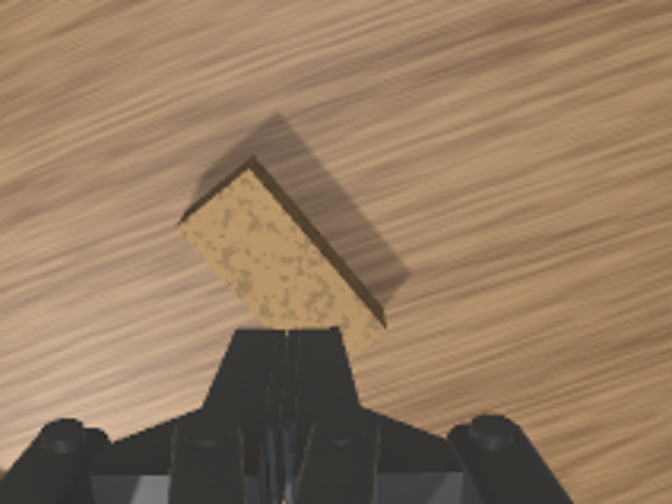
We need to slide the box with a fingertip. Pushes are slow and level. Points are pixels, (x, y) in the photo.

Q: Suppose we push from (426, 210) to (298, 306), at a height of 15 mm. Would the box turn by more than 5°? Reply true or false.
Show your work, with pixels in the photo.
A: In the photo, it goes mostly left.
The center of mass is at (284, 270). Projected to the push's height, it's at (284, 275).
The push's line passes below the center of mass.
Pushing left, below the center of mass, turns it clockwise.
Answer: true
